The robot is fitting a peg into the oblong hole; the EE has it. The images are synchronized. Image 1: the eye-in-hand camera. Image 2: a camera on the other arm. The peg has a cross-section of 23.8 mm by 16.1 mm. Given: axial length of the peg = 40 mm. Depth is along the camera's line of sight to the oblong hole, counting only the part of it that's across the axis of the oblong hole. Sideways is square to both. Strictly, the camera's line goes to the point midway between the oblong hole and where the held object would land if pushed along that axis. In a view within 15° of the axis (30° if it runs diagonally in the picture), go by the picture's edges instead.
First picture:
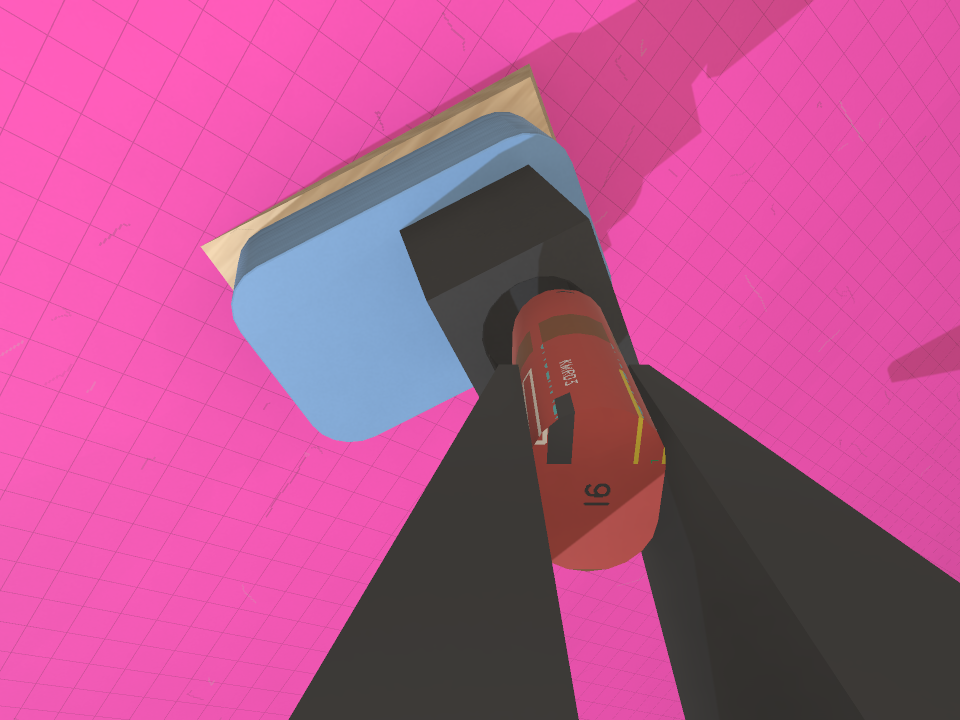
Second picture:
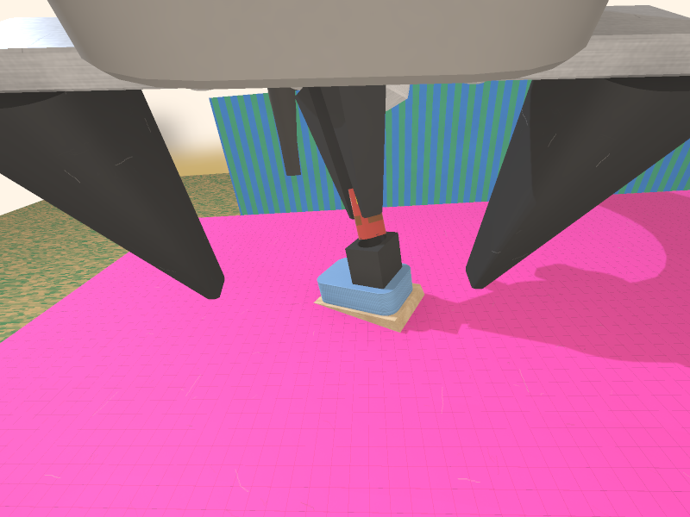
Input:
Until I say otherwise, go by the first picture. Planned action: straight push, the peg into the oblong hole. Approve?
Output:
Not yet. Tilt the peg's rear end 8.3° right and 12.4° away from the camera, pivoting on its tip. Twist it 24.1° counterclockwise, as seen from its rear end. Then slide it straight in.
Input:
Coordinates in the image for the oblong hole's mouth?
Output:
(545, 345)
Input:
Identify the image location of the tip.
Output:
(558, 353)
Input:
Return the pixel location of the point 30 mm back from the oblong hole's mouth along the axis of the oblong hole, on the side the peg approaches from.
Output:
(612, 450)
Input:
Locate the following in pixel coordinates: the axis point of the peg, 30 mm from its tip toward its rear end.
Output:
(582, 448)
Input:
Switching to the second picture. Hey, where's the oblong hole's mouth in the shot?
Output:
(372, 240)
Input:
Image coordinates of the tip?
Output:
(372, 236)
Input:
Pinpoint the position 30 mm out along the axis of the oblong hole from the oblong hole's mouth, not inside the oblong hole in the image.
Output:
(366, 205)
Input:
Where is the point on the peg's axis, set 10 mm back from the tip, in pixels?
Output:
(370, 223)
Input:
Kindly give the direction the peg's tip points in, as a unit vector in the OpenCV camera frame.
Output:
[0.22, 0.96, 0.19]
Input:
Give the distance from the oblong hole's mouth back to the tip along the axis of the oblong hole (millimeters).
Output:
4 mm
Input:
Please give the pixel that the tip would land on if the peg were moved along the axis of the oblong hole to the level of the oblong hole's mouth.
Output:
(373, 240)
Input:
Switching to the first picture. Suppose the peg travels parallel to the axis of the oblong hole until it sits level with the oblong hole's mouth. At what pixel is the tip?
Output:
(551, 343)
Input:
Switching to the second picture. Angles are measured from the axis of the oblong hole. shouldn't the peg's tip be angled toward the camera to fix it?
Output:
no
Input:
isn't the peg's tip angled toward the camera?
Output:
yes
